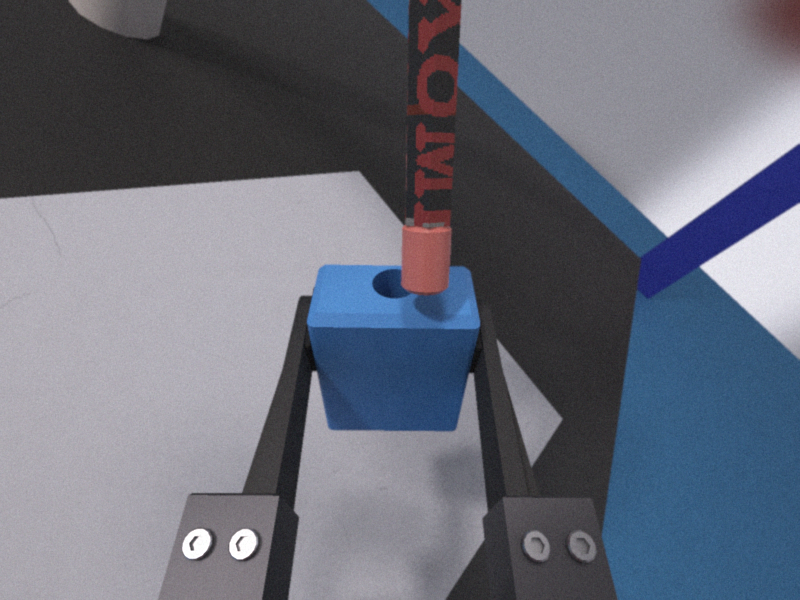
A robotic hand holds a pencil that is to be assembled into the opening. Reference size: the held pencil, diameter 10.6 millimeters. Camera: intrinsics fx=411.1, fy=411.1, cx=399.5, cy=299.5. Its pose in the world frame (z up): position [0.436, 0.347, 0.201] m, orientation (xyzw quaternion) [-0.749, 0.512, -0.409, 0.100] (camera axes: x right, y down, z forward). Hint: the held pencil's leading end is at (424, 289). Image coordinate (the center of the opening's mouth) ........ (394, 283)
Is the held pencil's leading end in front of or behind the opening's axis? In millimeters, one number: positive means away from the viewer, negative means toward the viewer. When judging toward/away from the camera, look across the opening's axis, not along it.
-10

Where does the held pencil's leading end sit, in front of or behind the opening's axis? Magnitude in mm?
In front, 10 mm

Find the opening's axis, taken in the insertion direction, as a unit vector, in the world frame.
[0.00, -0.50, -0.87]

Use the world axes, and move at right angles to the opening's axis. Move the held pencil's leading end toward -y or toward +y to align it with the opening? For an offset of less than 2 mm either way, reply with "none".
+y

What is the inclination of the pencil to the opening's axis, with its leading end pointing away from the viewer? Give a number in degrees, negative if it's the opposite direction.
-25

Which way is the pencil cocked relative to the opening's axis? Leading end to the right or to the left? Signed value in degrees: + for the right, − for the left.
1

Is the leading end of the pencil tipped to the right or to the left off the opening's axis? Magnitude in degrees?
Right, 1°

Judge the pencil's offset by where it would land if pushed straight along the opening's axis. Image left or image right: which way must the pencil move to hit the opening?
Image left

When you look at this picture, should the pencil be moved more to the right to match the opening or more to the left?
left

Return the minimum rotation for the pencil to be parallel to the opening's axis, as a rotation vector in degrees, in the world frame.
[4, -21, 12]

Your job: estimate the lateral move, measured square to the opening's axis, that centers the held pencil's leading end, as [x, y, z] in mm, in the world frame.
[9.0, 7.1, -4.1]

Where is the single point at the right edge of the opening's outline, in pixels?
(416, 284)

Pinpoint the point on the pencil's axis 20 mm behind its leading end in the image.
(427, 197)

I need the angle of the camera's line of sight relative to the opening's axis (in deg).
48°

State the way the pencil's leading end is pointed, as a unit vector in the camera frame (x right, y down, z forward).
[-0.01, 0.94, 0.33]

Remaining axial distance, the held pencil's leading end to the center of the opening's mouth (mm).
7 mm

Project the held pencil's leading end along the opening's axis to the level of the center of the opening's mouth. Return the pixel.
(422, 311)
